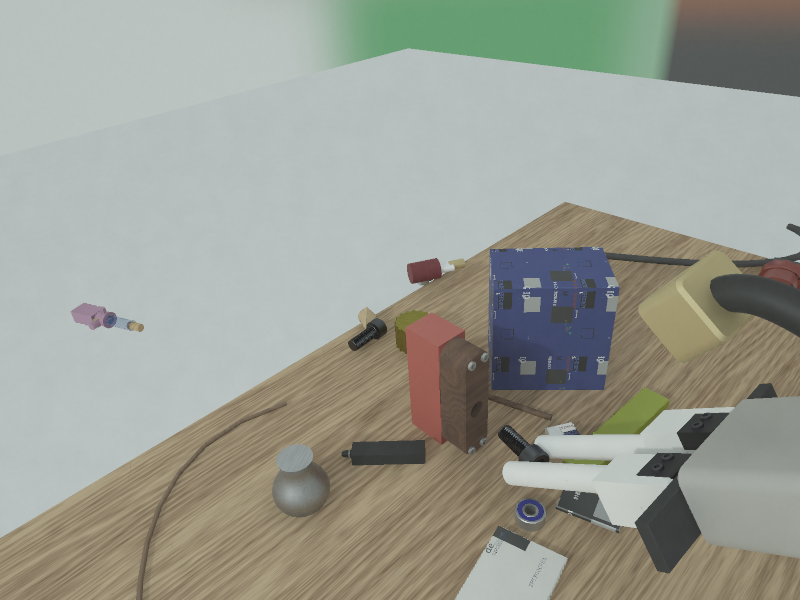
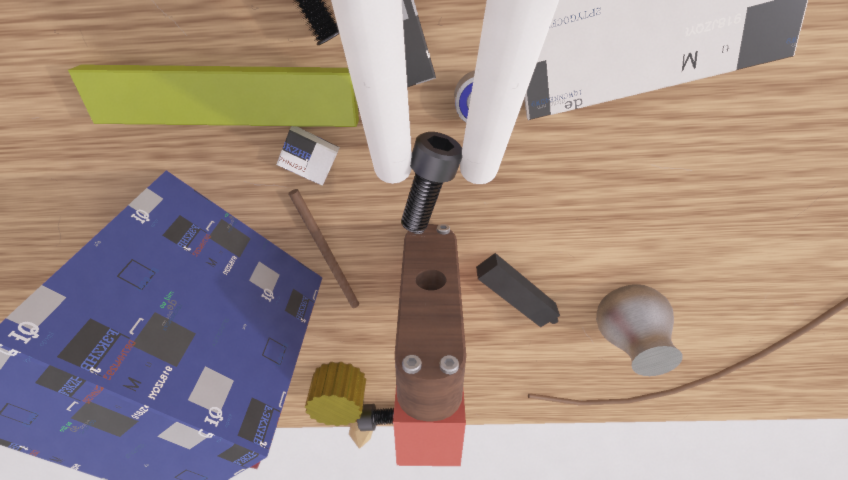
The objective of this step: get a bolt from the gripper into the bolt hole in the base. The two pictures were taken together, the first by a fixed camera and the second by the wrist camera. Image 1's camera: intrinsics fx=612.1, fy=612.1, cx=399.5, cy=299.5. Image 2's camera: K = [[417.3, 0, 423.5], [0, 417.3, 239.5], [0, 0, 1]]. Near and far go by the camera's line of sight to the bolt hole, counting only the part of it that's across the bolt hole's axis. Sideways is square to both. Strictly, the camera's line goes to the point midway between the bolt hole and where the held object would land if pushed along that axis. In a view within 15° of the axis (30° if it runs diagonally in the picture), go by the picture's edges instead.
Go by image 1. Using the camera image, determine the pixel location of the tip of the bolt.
(504, 431)
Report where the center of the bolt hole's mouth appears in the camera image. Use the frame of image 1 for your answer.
(477, 409)
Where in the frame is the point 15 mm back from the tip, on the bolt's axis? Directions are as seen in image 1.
(519, 446)
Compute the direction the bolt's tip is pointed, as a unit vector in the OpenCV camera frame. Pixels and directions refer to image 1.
[-0.44, -0.38, 0.81]
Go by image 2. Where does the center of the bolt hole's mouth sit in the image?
(430, 279)
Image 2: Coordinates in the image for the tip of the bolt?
(413, 224)
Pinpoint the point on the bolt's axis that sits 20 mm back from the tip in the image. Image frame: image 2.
(428, 179)
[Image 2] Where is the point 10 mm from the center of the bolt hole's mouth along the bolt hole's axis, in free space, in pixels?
(431, 258)
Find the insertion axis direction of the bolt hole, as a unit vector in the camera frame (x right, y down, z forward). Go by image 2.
[0.00, 0.80, 0.60]
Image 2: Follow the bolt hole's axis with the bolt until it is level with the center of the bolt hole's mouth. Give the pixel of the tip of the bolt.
(414, 259)
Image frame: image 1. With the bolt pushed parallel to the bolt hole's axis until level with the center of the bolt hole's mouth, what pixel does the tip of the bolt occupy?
(483, 418)
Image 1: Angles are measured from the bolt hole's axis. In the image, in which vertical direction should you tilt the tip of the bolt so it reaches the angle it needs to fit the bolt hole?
Down
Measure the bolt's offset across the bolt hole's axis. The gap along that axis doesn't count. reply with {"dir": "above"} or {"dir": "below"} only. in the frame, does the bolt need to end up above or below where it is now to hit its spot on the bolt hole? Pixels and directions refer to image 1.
{"dir": "above"}
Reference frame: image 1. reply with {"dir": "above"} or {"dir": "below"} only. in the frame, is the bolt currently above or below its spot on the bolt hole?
{"dir": "below"}
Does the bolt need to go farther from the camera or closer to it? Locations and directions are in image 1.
Closer to the camera, by 13 mm.
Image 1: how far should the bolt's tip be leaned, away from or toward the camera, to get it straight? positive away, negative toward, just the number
-13°
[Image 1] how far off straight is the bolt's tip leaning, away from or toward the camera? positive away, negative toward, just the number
+13°
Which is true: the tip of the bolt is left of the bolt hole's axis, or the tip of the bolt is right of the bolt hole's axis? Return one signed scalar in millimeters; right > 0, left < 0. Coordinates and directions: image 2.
-6
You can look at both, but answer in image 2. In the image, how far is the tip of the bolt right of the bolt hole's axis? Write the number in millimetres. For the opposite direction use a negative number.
-6
